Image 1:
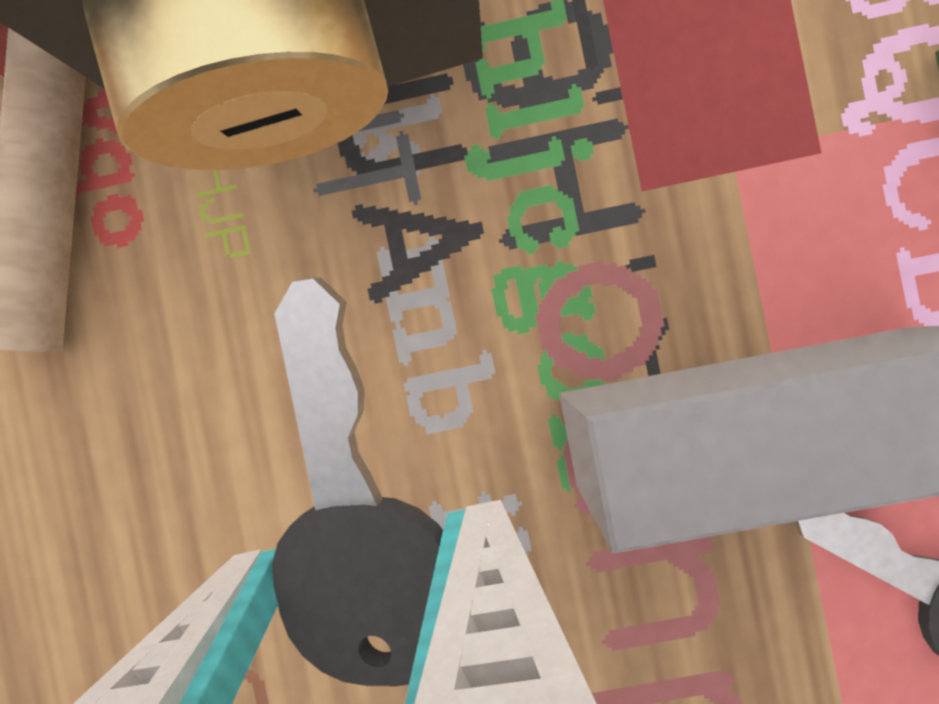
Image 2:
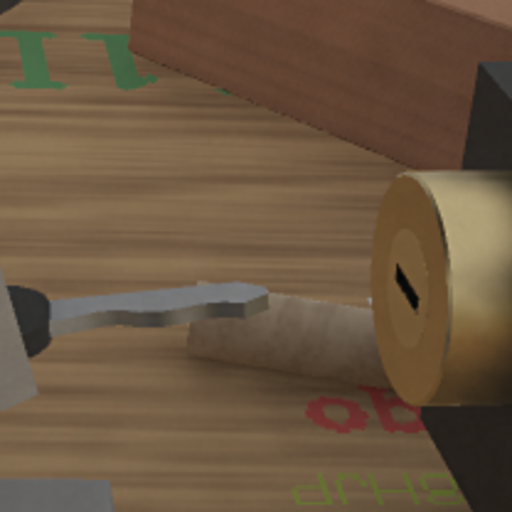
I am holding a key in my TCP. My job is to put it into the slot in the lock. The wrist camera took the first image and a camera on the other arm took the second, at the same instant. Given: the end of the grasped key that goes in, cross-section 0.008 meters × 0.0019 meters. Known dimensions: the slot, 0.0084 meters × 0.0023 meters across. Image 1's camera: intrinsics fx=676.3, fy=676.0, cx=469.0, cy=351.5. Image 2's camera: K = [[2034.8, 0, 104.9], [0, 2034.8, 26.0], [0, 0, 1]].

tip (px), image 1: (306, 279)
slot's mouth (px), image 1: (261, 122)
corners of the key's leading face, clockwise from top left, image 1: (292, 282), (300, 280), (320, 277), (313, 278)
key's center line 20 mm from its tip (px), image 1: (342, 458)
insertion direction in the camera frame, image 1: [-0.26, -0.96, 0.00]
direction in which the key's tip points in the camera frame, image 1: [-0.16, -0.97, -0.17]
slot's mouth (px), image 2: (407, 288)
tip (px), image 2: (267, 297)
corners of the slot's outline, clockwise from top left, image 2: (397, 262), (419, 298), (417, 315), (394, 279)
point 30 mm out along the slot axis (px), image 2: (157, 292)
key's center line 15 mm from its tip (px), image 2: (138, 310)
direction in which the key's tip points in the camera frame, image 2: [1.00, -0.10, 0.03]
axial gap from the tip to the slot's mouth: 16.8 mm
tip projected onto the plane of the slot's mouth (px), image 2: (406, 295)
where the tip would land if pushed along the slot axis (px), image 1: (264, 125)
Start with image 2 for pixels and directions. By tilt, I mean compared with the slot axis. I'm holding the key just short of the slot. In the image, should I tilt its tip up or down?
Down
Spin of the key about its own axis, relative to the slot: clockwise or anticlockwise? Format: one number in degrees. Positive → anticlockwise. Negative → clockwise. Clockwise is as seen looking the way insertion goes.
12
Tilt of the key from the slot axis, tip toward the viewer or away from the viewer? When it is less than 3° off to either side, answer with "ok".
toward
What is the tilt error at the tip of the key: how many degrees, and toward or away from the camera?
10° toward the camera
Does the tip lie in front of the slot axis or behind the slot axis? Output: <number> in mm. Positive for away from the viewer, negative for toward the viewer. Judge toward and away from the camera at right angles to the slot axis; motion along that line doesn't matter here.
0.5
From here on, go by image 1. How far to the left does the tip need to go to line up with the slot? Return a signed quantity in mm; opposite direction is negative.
0.2
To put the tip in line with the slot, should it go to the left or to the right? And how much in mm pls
0.2 mm left
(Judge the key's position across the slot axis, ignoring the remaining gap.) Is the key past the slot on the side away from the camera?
Yes
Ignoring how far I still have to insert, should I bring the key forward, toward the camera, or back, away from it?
I should bring it forward.
